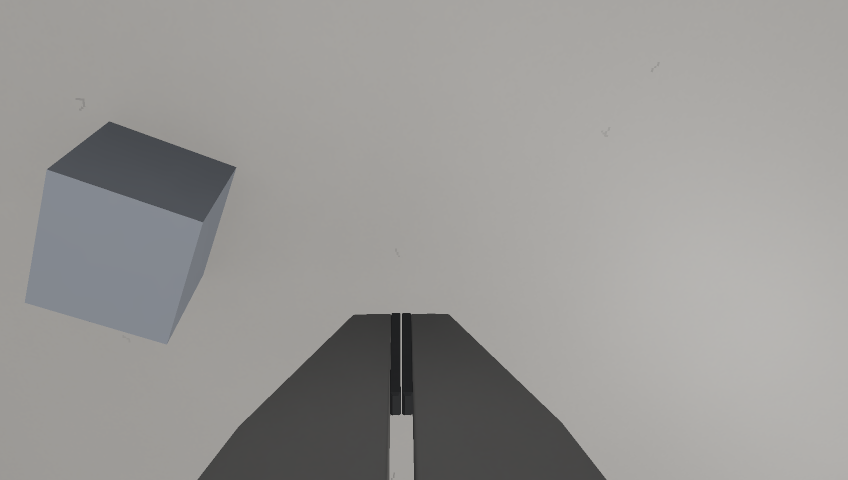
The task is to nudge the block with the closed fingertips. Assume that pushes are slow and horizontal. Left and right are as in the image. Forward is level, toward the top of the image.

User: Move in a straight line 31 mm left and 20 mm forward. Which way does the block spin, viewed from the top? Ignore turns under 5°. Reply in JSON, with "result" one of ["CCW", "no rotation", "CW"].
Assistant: {"result": "CCW"}
